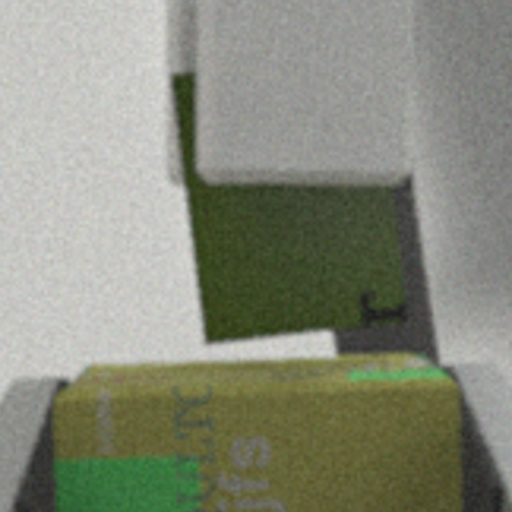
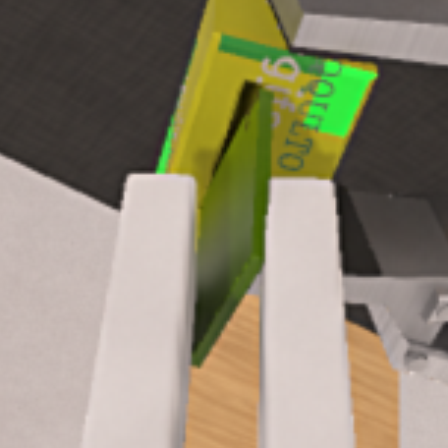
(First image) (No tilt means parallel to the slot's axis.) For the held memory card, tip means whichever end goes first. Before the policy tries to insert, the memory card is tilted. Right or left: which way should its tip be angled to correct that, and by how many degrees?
Left, 5.4 degrees
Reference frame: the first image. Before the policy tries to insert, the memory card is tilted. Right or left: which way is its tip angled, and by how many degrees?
Right, 5.4 degrees
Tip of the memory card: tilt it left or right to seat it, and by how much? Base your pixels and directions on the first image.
Left by 5.4°
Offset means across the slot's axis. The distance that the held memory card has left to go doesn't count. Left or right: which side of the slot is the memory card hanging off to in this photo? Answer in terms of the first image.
right
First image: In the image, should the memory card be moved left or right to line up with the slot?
Left
